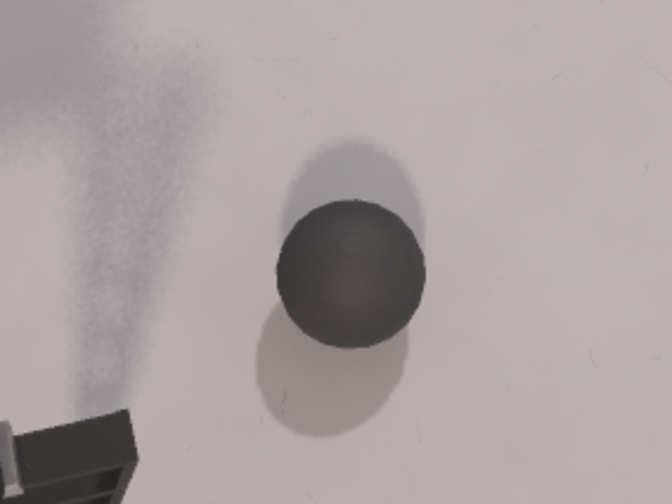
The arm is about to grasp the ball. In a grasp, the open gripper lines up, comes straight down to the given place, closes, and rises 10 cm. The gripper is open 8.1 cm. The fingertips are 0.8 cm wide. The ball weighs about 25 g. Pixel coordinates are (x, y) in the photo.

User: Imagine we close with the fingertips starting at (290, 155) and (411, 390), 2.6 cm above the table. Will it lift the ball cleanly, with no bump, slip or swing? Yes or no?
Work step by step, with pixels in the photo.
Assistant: Way in: clear.
The fingers overlap it by 1.7 cm from their tips.
Width at the pads: 4.1 cm
Once gripped, the pads press on it about 10° from head-on.
Weight: about 25 g
Center of mass: (351, 274), 0.1 cm horizontally from the middle of where it's gripped
The pads can hold that.
Answer: Yes
